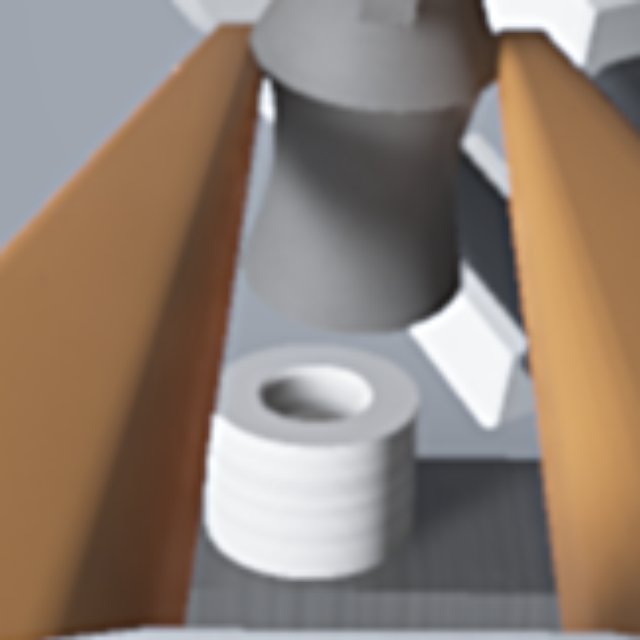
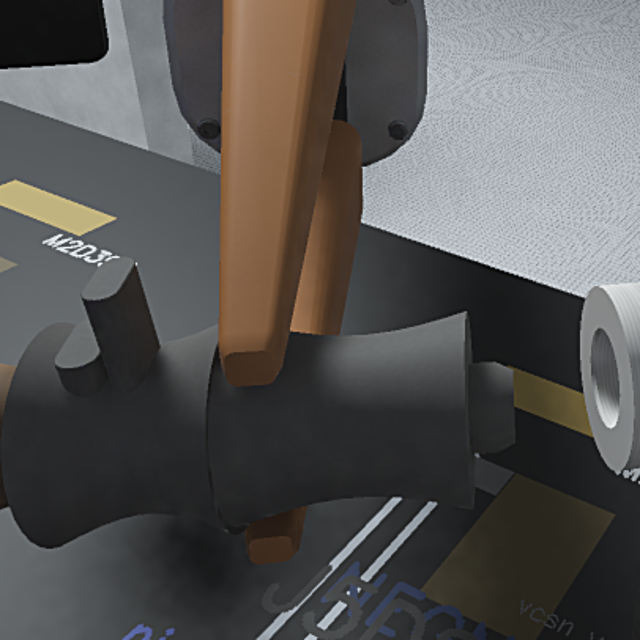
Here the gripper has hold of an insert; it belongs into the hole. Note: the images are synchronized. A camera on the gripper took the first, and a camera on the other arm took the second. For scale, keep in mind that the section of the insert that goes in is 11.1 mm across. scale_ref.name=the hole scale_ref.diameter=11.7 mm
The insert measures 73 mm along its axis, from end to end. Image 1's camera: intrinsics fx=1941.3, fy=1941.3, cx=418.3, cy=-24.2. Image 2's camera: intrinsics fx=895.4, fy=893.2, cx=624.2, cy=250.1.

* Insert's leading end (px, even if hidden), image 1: (349, 306)
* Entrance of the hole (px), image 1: (314, 394)
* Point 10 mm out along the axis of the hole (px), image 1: (316, 312)
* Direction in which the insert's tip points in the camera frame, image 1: [-0.11, 0.89, 0.44]
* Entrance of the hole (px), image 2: (604, 377)
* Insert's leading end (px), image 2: (514, 405)
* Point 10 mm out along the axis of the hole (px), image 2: (526, 387)
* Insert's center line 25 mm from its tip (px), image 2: (305, 418)
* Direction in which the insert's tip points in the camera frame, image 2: [0.99, -0.04, 0.13]
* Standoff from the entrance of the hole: 11.2 mm
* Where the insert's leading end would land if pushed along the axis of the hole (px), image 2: (600, 394)
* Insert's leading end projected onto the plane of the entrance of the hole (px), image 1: (345, 398)

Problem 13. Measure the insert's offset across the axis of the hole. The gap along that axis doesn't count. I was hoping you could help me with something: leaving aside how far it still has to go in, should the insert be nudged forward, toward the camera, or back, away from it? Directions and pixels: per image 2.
forward

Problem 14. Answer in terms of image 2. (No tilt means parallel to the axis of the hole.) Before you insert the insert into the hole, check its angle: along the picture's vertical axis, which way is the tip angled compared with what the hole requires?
Down

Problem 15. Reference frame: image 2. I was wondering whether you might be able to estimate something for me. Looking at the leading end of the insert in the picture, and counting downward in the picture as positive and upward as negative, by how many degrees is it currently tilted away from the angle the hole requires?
+4°

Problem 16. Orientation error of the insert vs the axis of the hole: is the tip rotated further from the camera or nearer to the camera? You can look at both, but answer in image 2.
Nearer

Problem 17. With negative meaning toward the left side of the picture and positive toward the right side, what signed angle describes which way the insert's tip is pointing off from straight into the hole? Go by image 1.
-3°

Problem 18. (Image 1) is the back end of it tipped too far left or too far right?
right

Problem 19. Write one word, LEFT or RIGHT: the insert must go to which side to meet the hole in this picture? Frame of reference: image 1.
LEFT

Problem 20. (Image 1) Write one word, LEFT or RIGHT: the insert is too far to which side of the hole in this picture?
RIGHT
